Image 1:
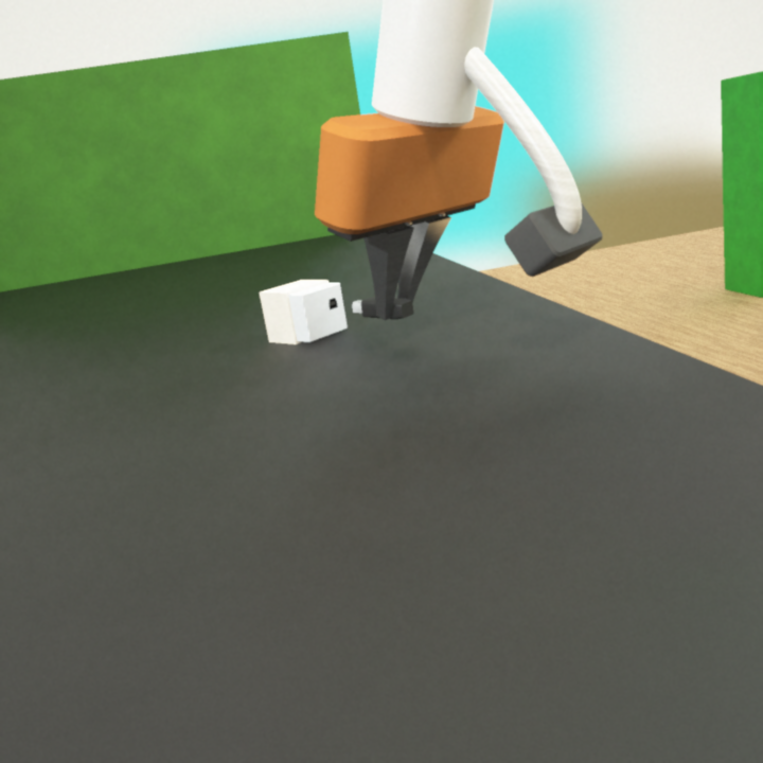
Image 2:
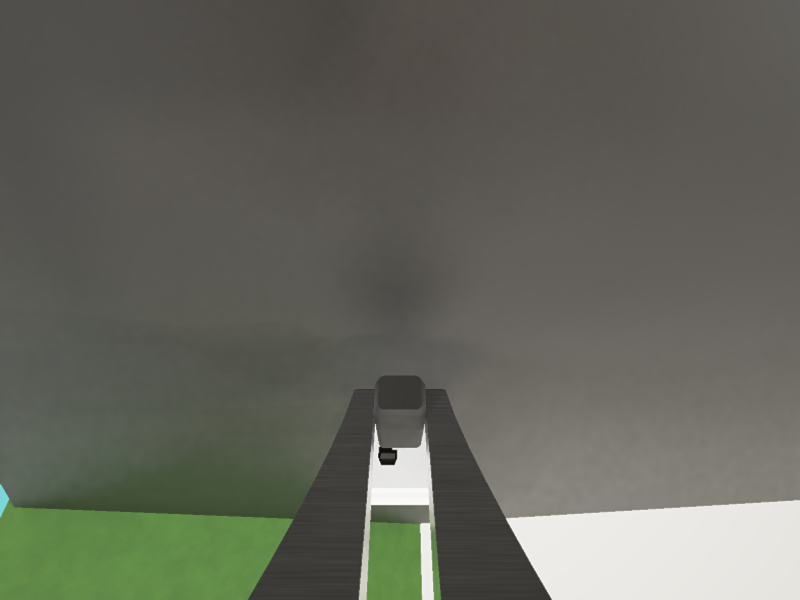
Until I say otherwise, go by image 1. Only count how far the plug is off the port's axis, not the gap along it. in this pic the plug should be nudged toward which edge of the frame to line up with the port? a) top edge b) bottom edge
a
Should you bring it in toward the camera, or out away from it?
Out away from it
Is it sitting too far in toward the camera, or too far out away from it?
Too far in toward the camera
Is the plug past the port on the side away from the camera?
No
